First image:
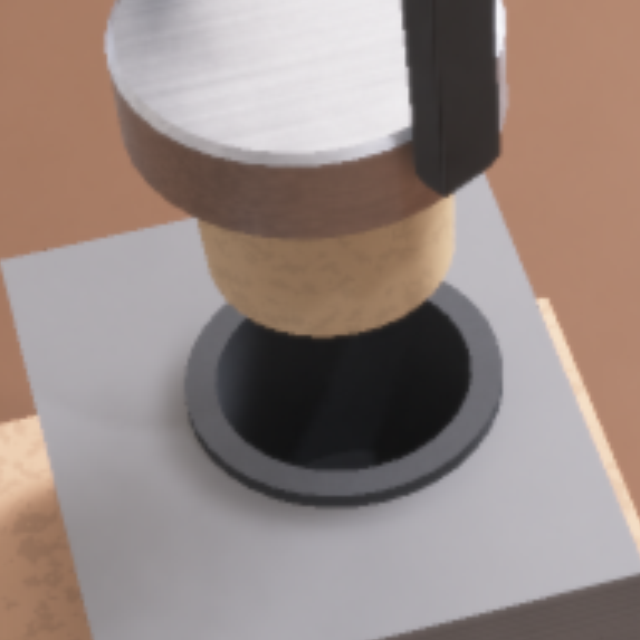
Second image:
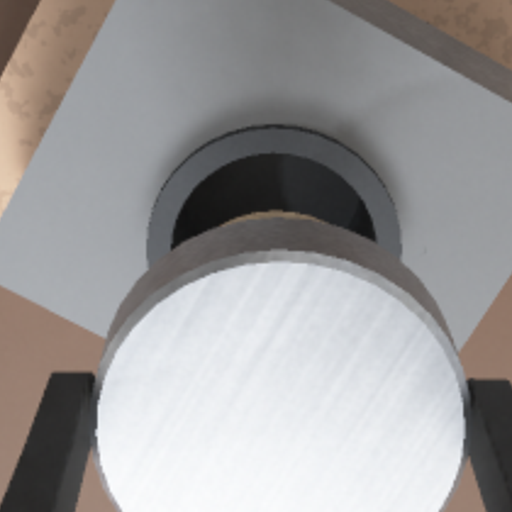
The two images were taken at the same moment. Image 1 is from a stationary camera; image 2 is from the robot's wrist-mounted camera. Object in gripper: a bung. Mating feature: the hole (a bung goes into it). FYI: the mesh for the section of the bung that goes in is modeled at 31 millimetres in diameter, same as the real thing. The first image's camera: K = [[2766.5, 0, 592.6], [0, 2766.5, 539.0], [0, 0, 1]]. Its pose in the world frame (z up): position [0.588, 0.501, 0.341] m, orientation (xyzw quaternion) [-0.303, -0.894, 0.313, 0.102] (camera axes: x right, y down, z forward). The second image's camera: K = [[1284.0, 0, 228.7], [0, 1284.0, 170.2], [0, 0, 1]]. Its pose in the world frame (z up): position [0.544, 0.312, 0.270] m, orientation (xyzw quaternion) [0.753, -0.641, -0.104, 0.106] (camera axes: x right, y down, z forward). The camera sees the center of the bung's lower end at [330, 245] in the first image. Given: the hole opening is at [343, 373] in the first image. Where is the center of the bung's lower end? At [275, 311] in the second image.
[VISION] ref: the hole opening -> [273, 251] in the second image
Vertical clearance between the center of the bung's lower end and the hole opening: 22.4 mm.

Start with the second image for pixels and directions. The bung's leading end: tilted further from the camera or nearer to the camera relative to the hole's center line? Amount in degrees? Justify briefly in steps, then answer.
If it were straight, the bung would be seen about 23° from end-on
It's seen about 23° from end-on
Its rear end leans 23 - 23 = 0°
=> 0°
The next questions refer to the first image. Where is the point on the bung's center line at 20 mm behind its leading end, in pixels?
[316, 120]
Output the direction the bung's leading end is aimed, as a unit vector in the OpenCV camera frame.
[0.01, 0.62, 0.78]
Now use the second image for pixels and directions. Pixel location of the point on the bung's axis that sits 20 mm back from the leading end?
[277, 375]
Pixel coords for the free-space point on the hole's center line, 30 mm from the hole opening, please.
[276, 332]
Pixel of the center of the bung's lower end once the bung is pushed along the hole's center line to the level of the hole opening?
[273, 253]
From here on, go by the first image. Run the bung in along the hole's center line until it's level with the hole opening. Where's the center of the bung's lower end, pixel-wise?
[345, 371]
